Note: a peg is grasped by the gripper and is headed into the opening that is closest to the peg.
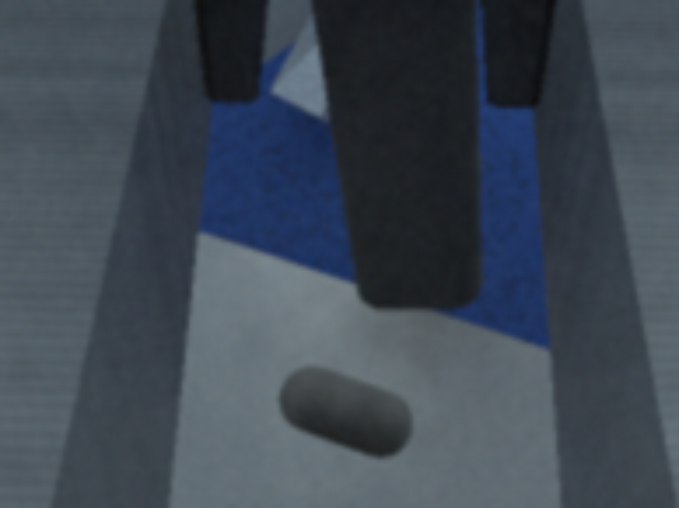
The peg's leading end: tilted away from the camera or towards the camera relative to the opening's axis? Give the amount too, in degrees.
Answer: away, 2°
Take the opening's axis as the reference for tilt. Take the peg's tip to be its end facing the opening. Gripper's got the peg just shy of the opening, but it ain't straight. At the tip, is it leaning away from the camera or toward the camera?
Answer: Away
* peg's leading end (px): (419, 283)
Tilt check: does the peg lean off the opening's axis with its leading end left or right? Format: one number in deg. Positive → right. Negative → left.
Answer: 4
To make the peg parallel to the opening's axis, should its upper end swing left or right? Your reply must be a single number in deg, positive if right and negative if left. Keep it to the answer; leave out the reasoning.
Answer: 4
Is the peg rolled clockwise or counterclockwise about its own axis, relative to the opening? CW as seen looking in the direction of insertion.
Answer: counterclockwise
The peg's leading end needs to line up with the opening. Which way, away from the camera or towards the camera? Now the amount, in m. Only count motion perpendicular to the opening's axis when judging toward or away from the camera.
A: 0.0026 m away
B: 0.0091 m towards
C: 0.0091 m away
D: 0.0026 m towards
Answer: B
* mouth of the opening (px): (345, 410)
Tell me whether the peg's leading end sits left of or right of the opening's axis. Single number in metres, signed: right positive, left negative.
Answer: 0.0051
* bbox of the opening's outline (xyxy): [279, 366, 413, 457]
